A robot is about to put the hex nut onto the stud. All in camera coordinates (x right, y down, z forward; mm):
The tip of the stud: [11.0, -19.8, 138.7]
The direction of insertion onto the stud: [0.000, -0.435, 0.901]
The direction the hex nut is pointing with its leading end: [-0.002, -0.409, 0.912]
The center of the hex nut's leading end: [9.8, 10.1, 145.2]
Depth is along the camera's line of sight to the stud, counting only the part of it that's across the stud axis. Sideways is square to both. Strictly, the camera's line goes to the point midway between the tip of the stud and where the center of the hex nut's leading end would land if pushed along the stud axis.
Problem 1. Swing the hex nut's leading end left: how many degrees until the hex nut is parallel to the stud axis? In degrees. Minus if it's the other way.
0
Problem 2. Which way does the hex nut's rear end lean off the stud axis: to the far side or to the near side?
Near side
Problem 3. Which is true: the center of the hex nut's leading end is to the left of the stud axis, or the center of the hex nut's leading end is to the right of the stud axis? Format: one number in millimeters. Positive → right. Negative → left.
-6.5
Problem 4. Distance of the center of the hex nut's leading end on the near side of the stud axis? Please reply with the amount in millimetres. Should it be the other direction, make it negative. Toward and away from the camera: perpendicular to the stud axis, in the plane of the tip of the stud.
-29.1
